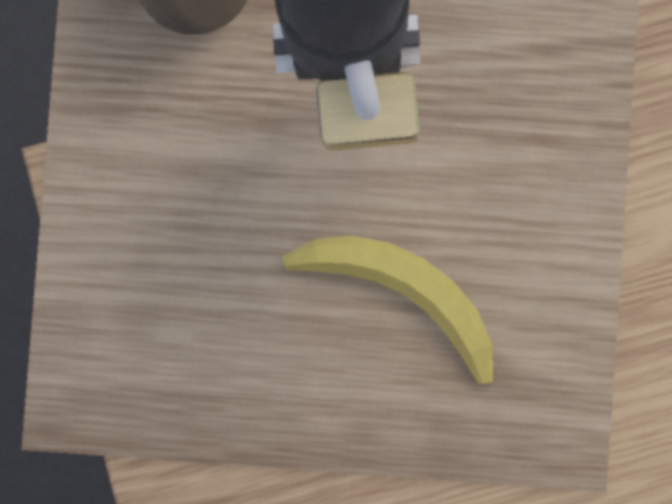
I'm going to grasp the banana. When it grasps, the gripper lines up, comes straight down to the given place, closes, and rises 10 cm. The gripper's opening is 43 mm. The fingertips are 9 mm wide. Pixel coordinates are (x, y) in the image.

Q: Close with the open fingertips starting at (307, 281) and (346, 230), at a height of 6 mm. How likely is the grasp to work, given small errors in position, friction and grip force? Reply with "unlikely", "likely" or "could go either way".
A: could go either way
